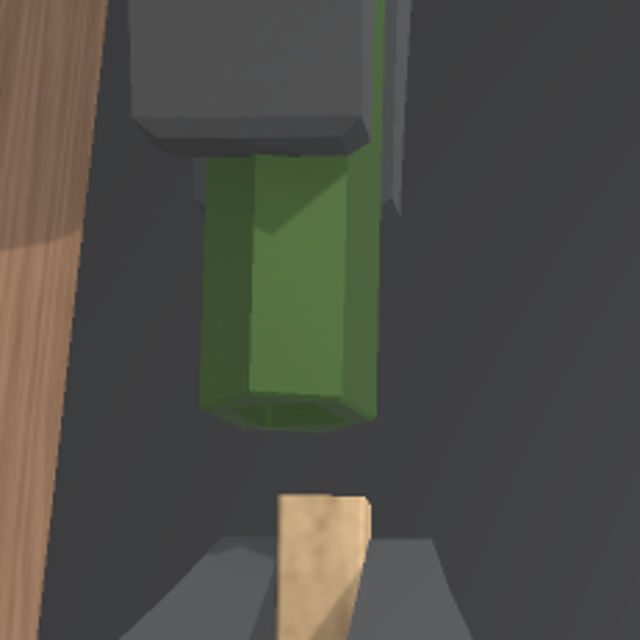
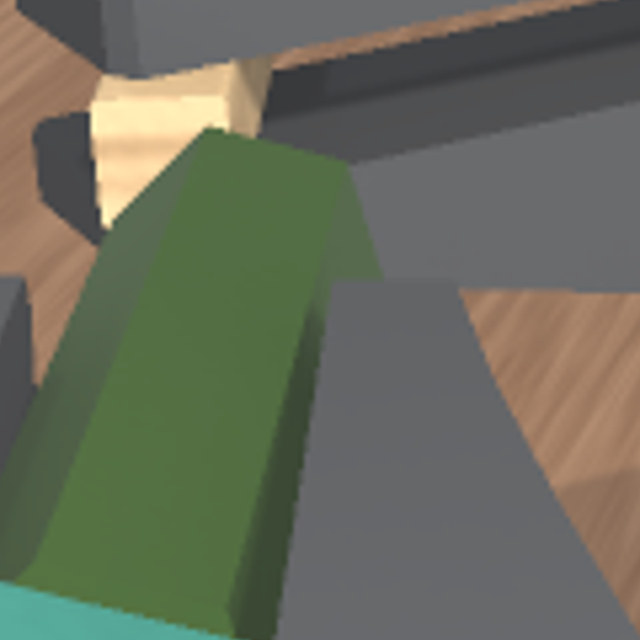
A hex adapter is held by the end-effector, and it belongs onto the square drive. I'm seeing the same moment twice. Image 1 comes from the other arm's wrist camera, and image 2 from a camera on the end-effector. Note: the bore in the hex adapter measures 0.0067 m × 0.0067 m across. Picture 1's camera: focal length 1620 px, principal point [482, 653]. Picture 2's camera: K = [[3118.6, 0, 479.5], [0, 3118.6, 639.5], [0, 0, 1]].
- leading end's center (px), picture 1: [288, 415]
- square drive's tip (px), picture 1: [326, 501]
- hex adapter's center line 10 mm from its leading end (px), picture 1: [291, 280]
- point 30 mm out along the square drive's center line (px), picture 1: [334, 108]
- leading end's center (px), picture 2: [251, 253]
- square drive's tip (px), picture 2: [163, 164]
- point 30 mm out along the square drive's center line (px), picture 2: [79, 438]
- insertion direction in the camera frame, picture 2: [0.02, -0.48, 0.88]
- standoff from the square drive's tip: 5.6 mm
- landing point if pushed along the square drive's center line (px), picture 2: [261, 208]
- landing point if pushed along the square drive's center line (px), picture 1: [286, 492]
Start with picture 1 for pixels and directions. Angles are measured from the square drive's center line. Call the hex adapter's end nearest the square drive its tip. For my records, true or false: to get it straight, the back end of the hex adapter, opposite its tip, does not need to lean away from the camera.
True
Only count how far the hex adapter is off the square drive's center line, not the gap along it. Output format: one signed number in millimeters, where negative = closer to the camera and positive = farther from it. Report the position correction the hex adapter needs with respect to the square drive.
4.0
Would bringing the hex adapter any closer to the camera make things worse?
Yes
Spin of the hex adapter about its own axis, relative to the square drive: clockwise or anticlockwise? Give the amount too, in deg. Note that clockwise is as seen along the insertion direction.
17° clockwise
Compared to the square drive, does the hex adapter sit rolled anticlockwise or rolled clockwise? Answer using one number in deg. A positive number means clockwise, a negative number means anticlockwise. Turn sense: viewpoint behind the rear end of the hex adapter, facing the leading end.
+17
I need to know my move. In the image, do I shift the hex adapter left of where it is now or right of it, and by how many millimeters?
Right of it, 2.9 mm
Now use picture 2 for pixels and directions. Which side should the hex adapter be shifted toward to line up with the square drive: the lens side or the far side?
the lens side
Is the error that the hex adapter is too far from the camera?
Yes
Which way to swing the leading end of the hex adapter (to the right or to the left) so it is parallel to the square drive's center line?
left
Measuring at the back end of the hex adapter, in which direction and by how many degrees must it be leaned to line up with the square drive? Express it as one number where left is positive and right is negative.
-2°
